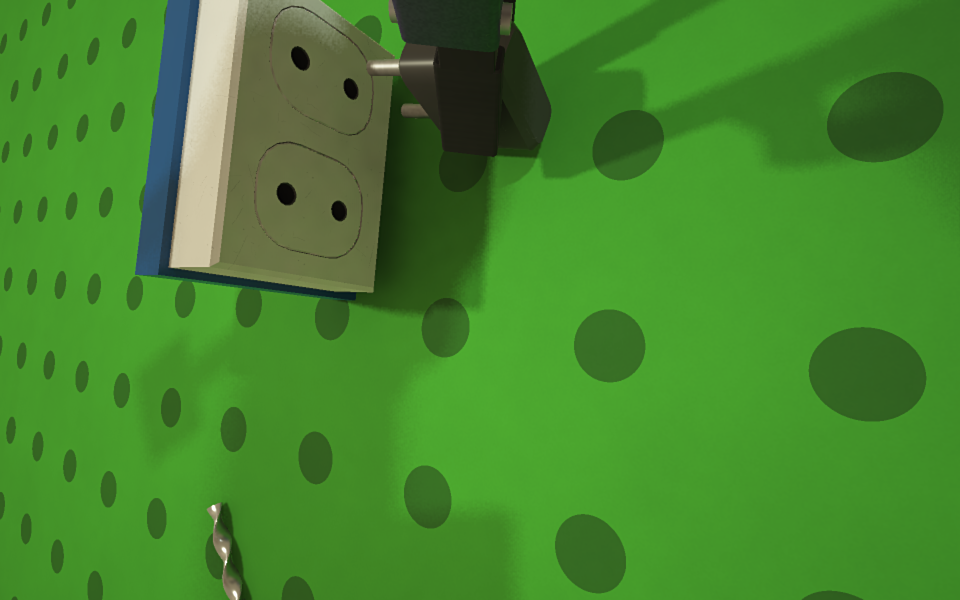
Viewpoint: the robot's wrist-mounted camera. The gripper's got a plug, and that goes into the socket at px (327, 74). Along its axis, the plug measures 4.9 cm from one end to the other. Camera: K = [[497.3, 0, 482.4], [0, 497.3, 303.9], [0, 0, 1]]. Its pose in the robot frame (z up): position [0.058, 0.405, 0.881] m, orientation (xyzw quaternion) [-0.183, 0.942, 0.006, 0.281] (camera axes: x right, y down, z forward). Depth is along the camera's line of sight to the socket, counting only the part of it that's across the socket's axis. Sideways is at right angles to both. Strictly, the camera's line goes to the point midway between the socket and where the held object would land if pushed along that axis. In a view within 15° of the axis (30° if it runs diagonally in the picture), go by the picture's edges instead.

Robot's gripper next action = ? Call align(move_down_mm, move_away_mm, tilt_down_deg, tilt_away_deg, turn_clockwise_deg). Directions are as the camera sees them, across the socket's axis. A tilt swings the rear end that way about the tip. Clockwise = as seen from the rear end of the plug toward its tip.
align(-8.8, -10.7, -10, 2, -15)

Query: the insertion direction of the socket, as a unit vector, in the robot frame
[0.95, 0.32, 0.00]

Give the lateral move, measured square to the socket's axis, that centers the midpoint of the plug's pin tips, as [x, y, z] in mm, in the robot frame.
[0.3, -0.8, 13.9]

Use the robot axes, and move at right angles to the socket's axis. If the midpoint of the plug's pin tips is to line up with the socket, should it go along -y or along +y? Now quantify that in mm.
-y, 1 mm
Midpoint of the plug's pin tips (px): (388, 90)
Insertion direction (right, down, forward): [-0.84, -0.03, 0.54]
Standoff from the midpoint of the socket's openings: 12 mm
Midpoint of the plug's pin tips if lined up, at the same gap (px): (355, 65)
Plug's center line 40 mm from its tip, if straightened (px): (498, 61)
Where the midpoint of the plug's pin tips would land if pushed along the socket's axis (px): (361, 97)
